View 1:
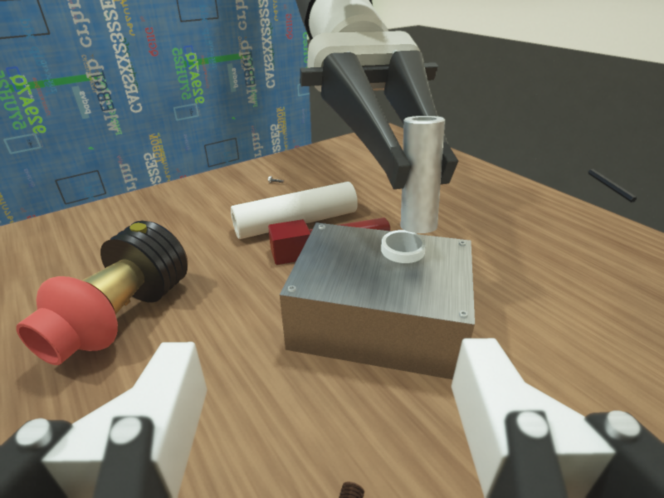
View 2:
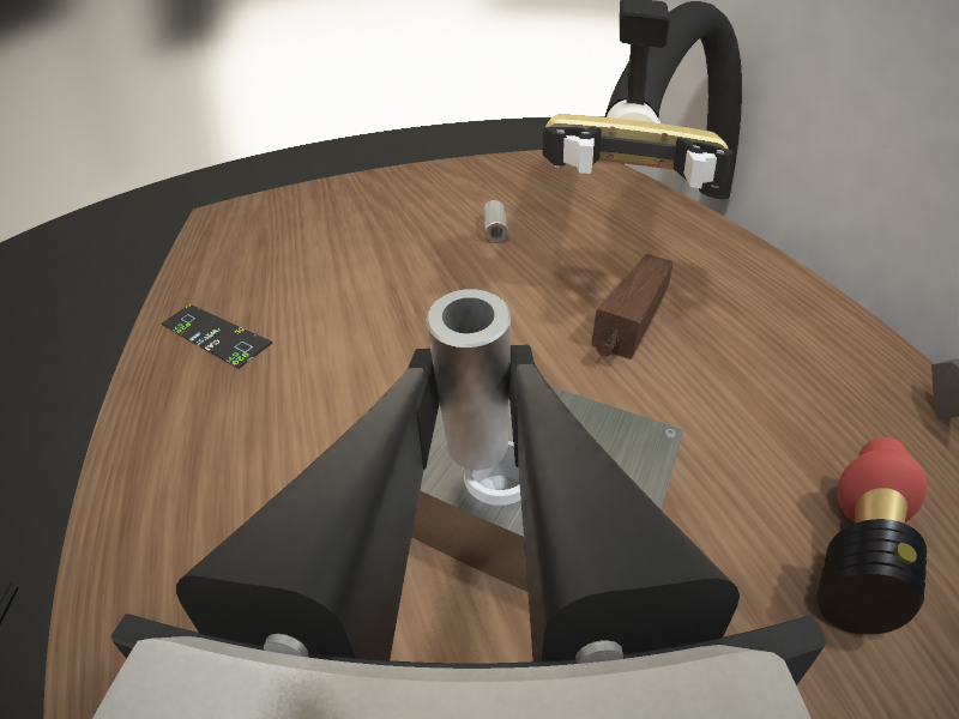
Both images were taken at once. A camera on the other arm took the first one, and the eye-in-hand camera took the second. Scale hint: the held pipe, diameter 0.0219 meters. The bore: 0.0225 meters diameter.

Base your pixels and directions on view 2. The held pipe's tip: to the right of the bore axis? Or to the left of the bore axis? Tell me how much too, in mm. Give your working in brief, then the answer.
Bottom at [477, 443], bore at [499, 465]
Gap along the axis ≈ 11.0 mm
Pushed straight in, it lands at [478, 462]
Its miss has a component of 21.5 px left
Scale that way ≈ 2.68 px/mm
Offset = 21.5 / 2.68 = 8.0 mm
Answer: 8.0 mm left
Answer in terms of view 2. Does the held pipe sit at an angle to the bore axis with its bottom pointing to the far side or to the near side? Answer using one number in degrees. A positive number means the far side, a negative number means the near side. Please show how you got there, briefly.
Bottom at [477, 443]
50 mm back along its center line: [470, 348]
If it were straight, that would be at [474, 328]
The difference has a component of 17.9 px to the near side
At about 2.07 px/mm, that's 17.9 / 2.07 = 8.6 mm
Its rear end leans asin(8.6 / 50) = 10° that way, so its bottom points to the far side
Answer: 10
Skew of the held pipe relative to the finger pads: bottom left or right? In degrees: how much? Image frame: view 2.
1° left
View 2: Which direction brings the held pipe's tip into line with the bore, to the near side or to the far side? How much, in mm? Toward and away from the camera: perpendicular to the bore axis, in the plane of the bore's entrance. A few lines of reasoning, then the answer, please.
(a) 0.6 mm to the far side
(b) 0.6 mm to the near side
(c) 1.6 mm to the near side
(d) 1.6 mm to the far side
View 2: bottom at [477, 443], bore at [499, 465]
View 1: bottom at [418, 226], bore at [403, 241]
Let g be the gap along the axis, d the offset away from view 2's camera, and s the offset to the right in view 2
s ≈ -8.0 mm
In view 2 it looks 7.9 mm out along the axis: 0.63 g + 0.78 d + 0.03 s = 7.9
In view 1 it looks 10.2 mm out along the axis: 0.83 g - 0.5 d - 0.24 s = 10.2
Solving: g = 10.9 mm, d = 1.6 mm
Answer: c
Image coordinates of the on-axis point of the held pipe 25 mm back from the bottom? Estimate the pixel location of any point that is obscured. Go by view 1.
[420, 186]
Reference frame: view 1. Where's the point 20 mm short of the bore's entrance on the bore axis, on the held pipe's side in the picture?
[406, 213]
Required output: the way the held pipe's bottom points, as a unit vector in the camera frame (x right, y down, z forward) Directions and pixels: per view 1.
[0.04, 0.90, 0.42]
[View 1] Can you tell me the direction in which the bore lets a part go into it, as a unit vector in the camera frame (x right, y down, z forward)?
[0.01, 0.82, 0.57]
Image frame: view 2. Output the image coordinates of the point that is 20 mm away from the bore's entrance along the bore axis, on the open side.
[500, 429]
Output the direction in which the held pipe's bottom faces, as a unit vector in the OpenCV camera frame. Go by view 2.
[0.04, 0.66, 0.75]
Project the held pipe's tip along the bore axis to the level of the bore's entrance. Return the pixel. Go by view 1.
[417, 241]
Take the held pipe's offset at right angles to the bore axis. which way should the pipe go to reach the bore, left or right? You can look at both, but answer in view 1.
left
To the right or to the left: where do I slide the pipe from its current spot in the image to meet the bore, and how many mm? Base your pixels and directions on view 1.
To the left, 7.9 mm
